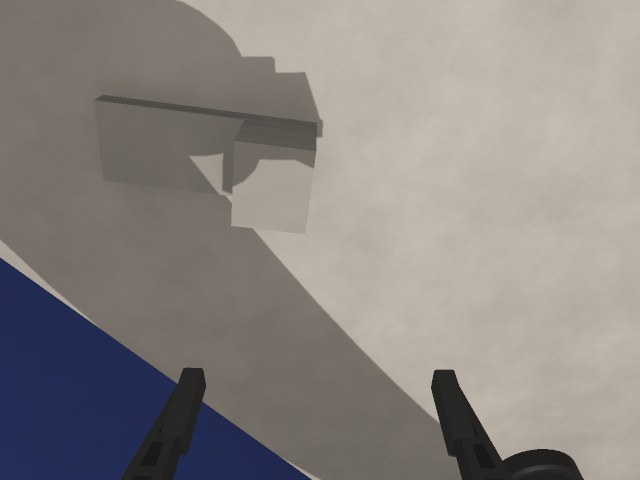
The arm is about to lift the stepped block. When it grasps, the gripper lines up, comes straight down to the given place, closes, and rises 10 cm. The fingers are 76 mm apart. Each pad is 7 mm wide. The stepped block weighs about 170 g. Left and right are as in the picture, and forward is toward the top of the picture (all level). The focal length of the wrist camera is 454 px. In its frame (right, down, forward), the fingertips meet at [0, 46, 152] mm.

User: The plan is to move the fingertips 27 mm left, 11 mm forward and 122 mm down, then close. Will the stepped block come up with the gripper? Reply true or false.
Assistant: false

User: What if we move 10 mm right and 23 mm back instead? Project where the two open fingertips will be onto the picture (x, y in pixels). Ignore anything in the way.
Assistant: [239, 422] and [450, 423]

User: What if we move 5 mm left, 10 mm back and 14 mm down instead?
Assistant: [203, 366] and [407, 368]
